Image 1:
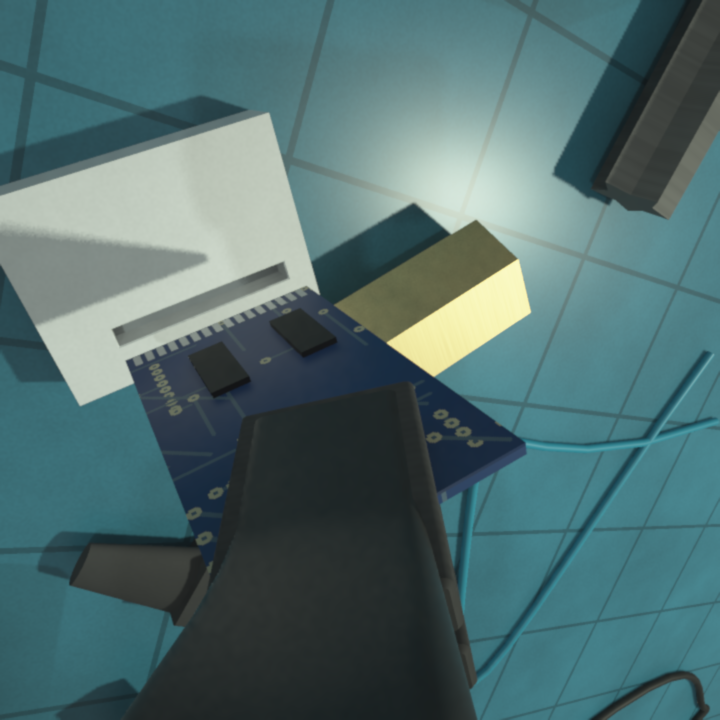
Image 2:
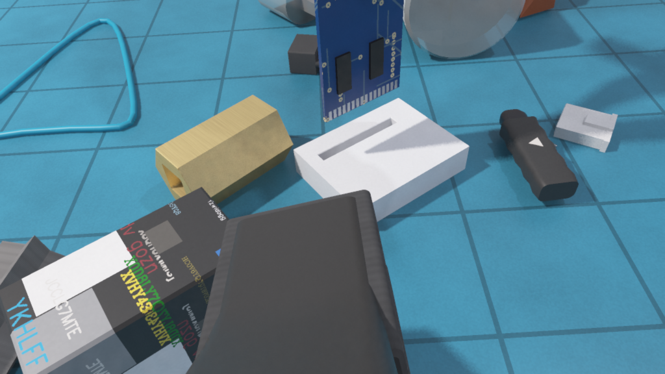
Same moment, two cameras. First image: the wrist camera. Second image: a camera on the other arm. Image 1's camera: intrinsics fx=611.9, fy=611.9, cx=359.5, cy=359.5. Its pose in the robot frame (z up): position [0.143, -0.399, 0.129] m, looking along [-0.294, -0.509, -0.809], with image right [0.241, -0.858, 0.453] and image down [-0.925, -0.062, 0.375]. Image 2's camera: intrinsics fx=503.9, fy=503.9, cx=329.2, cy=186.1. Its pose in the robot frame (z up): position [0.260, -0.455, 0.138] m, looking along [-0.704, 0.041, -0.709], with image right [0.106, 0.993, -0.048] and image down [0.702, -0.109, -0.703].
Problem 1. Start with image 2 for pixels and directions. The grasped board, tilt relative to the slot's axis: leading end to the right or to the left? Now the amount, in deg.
0 degrees
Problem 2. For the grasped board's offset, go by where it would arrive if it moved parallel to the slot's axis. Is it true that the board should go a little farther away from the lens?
Yes
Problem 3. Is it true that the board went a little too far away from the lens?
No
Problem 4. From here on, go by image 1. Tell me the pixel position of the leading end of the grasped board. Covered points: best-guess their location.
(221, 324)
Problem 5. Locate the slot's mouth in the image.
(204, 302)
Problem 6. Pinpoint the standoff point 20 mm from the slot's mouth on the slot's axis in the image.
(233, 337)
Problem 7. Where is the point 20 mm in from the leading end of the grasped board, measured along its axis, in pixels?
(258, 368)
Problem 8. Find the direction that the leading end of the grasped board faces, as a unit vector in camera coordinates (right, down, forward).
[-0.46, -0.37, 0.81]
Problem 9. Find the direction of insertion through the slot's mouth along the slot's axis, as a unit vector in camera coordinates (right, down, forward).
[-0.45, -0.37, 0.81]
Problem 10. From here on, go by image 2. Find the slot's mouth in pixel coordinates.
(358, 137)
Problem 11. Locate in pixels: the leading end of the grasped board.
(362, 103)
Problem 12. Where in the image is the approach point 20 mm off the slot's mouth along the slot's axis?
(358, 95)
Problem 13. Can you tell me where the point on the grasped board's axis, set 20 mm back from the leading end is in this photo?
(362, 54)
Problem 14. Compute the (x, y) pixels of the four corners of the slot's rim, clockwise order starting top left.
(317, 154), (390, 117), (397, 122), (323, 159)
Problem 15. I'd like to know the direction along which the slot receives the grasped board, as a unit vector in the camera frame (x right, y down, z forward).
[0.05, 0.70, 0.71]
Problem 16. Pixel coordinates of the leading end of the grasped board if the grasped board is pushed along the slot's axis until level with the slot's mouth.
(362, 139)
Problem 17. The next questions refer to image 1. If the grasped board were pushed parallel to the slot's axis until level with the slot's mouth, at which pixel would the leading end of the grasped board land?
(198, 296)
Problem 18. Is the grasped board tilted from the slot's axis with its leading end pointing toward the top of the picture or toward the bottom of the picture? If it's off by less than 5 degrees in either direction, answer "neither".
neither
